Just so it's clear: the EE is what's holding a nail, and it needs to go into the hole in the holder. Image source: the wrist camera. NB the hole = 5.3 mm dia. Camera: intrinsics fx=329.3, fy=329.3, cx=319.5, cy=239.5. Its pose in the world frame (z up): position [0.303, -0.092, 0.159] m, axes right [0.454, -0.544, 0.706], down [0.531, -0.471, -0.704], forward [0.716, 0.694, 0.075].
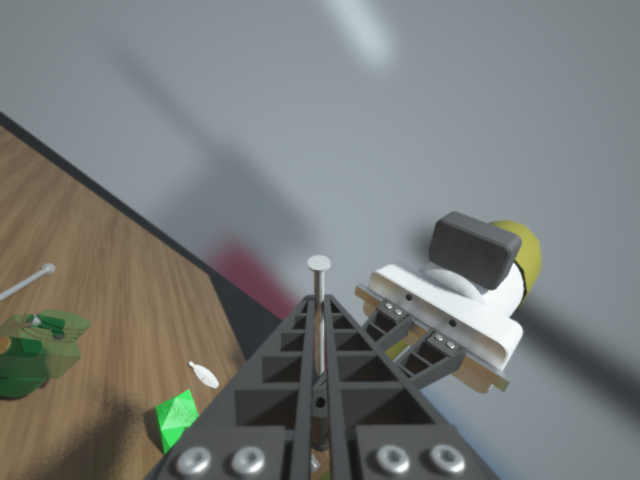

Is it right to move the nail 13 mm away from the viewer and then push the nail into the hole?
Not yet. That move goes the wrong way. Shift the nail 13 mm toward the viewer. Then push it straight in.

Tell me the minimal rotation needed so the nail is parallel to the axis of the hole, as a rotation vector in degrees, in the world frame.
[-1, 0, -2]

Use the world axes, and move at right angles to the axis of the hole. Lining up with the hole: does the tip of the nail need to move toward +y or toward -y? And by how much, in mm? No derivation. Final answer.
-y, 11 mm
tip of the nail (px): (319, 376)
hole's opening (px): (320, 402)
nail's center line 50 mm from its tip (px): (319, 310)
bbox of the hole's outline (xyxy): [314, 397, 325, 407]
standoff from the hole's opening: 1 mm
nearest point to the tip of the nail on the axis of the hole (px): (320, 400)
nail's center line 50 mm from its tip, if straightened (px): (317, 307)
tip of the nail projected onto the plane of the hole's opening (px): (319, 377)
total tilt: 2°
